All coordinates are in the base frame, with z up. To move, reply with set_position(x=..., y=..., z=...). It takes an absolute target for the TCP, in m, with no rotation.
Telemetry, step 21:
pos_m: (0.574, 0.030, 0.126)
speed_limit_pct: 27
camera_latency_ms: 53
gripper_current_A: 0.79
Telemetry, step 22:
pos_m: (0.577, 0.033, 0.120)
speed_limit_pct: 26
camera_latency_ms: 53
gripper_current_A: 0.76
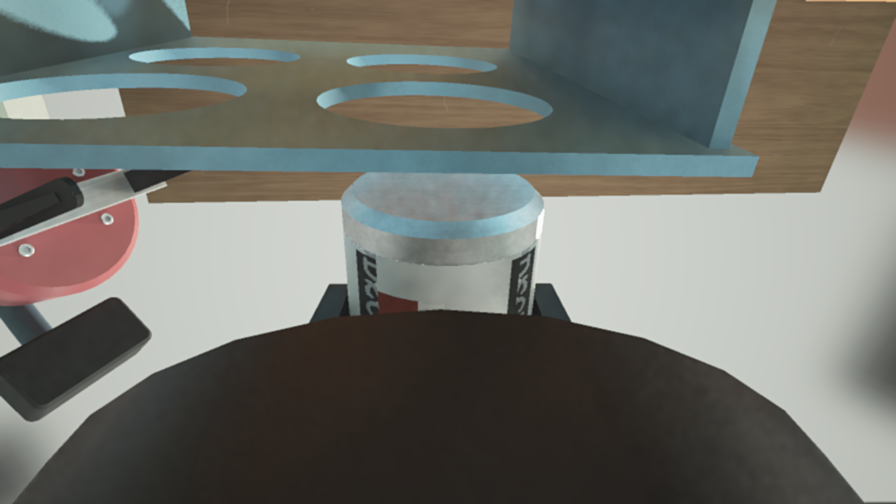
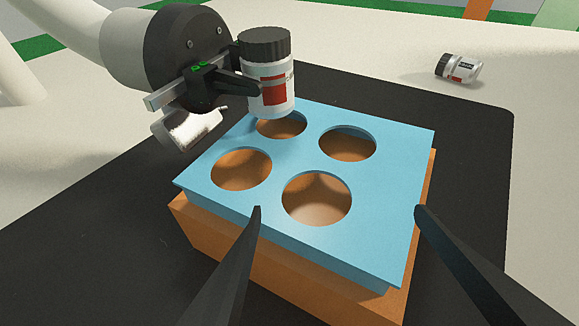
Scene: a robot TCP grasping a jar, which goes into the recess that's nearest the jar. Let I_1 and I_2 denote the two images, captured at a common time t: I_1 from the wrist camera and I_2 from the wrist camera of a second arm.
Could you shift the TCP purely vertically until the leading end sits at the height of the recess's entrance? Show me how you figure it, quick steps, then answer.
Now at (0.577, 0.033, 0.120)
Move by (0.000, 0.000, -0.011)
x: 0.577 + 0.000 = 0.577
y: 0.033 + 0.000 = 0.033
z: 0.120 - 0.011 = 0.109
Answer: set_position(x=0.577, y=0.033, z=0.109)
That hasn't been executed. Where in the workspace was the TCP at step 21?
(0.574, 0.030, 0.126)
